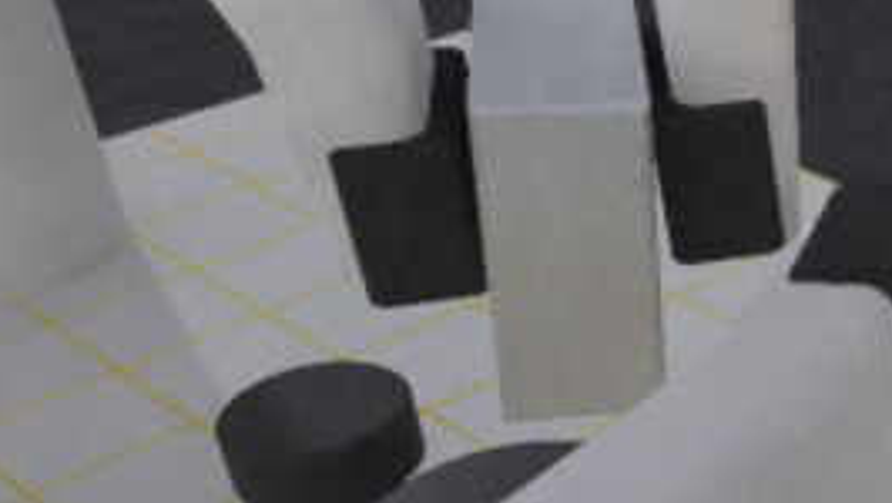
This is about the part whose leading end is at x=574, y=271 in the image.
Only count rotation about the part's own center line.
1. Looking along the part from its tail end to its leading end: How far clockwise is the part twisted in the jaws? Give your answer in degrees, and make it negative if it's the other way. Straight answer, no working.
-6
